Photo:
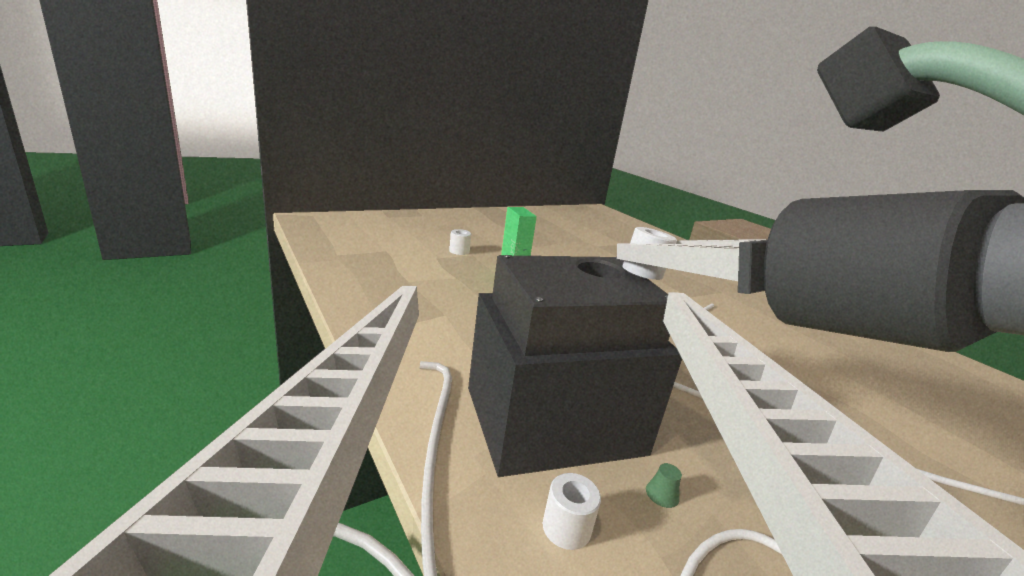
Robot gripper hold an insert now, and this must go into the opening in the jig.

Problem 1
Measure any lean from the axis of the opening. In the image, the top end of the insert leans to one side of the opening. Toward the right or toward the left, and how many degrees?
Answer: Toward the right, 4.5°
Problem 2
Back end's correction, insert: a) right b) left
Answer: b
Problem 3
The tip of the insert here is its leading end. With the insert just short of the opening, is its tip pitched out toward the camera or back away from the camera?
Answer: Out toward the camera
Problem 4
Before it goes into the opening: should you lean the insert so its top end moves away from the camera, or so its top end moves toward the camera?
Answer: toward
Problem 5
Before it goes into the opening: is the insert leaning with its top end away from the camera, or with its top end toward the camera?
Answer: away
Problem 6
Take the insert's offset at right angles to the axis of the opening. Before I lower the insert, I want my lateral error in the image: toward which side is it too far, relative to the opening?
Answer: The right.
